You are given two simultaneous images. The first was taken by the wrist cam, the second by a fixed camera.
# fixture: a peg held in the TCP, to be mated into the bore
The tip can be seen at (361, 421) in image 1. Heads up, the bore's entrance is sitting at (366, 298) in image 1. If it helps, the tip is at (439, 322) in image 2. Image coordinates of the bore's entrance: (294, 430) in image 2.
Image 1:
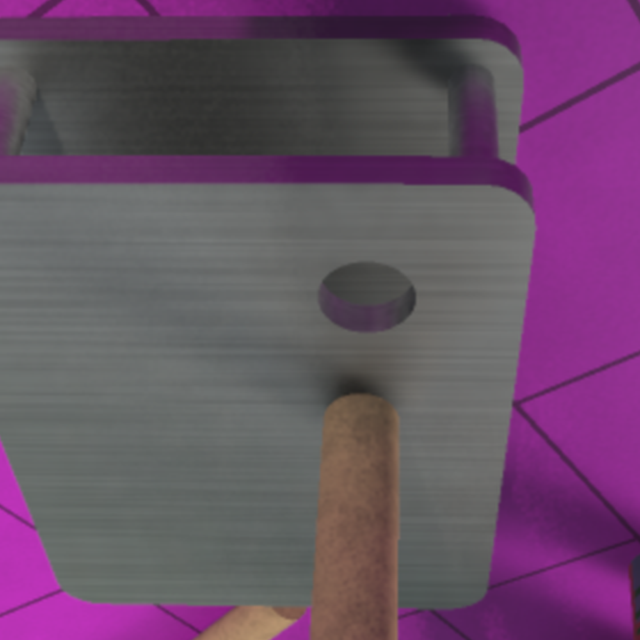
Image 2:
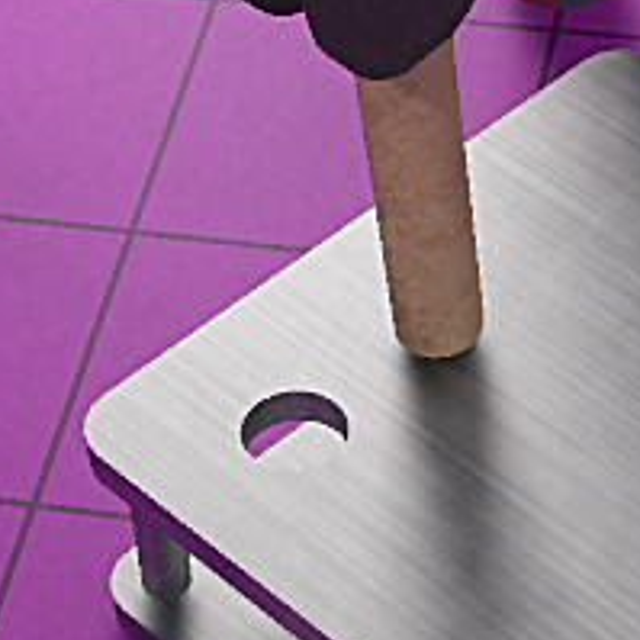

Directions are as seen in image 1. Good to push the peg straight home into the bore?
No. Tilt the peg's rear end 6° away from the camera, pivoting on its tip. Move the peg 18.0 mm towards the camera. Then slide it straight in.

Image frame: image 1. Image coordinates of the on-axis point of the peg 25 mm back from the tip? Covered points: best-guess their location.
(355, 598)

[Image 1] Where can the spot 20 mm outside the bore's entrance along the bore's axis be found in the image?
(362, 454)

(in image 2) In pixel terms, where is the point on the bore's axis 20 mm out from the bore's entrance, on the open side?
(281, 269)

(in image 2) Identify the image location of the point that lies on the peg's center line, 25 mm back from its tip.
(413, 129)

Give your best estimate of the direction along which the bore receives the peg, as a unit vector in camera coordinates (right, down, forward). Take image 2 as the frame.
[0.05, 0.59, 0.80]

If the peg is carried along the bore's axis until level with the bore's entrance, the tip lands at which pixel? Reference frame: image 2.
(439, 333)

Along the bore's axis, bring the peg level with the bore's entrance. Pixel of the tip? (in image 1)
(361, 412)
